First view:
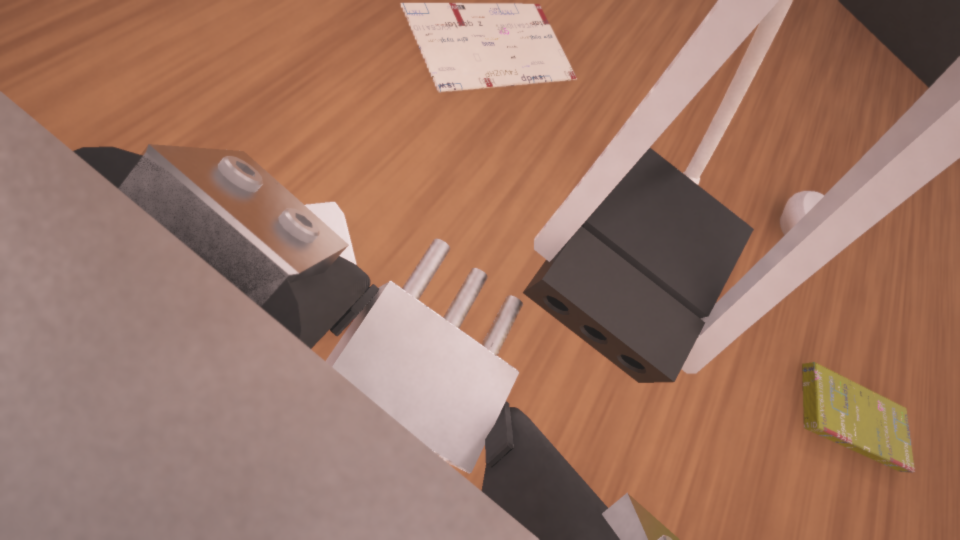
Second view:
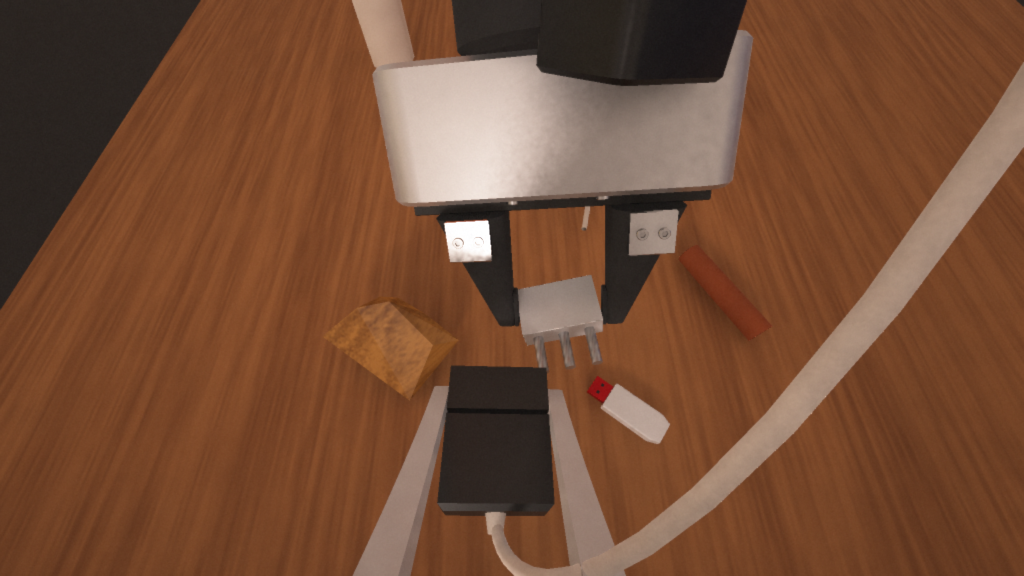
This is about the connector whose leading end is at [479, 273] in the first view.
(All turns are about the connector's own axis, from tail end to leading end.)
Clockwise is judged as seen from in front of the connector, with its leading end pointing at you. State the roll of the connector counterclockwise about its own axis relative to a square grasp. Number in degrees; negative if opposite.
+5

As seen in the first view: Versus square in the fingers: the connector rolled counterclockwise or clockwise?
clockwise
